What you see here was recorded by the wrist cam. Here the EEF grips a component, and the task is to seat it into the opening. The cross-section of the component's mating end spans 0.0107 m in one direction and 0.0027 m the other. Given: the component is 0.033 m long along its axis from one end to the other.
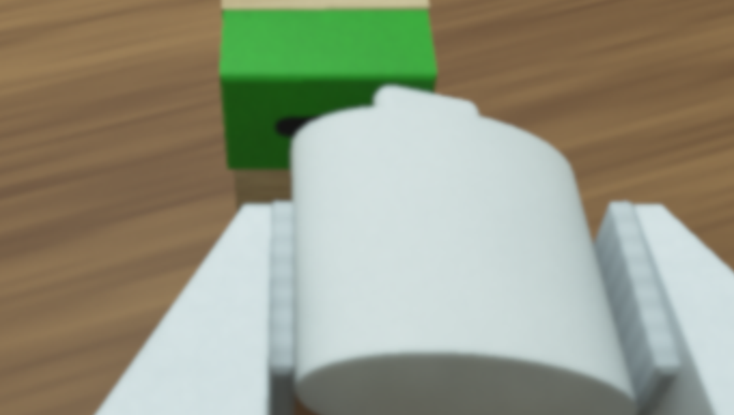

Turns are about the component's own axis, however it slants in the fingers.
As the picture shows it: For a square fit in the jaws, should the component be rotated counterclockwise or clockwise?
Counterclockwise
